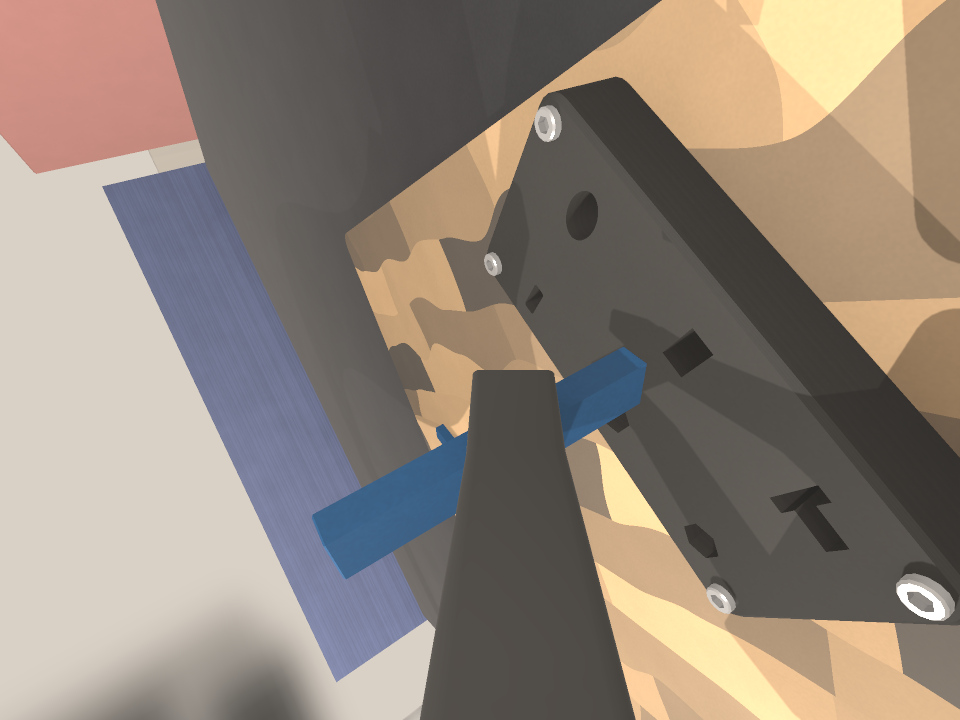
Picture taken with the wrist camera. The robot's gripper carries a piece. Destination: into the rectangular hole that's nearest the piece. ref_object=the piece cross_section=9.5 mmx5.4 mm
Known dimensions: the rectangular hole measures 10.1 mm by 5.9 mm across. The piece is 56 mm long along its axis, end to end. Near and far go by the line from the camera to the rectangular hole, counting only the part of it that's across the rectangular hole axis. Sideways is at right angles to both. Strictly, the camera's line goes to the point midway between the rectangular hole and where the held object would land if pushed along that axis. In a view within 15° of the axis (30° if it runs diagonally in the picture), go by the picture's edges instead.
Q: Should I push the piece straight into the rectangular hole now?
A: No. Tilt the piece's rear end 3° toward the camera, pivoting on its tip. Roll it 28° clockwise, as seen from its rear end. Shift the piece 1.5 mm down in the image and 1.1 mm away from the camera. Then slide it straight in.
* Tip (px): [632, 374]
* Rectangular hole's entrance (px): [686, 353]
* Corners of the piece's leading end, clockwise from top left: [624, 346], [648, 363], [641, 402], [619, 385]
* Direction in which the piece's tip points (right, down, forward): [0.84, -0.41, 0.34]
